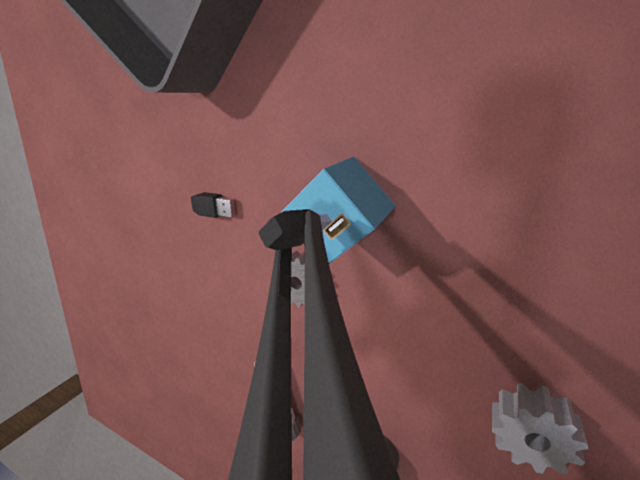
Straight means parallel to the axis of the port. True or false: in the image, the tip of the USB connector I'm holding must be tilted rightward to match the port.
False
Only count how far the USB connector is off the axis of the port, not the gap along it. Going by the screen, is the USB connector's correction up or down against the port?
The correction is down on the screen.
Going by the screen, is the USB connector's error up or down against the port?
The error is up on the screen.
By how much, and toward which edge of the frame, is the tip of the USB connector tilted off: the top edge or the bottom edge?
11° toward the bottom edge
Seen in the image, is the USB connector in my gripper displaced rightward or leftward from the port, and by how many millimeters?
Leftward, 4 mm
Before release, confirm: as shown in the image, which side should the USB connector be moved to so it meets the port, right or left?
Right
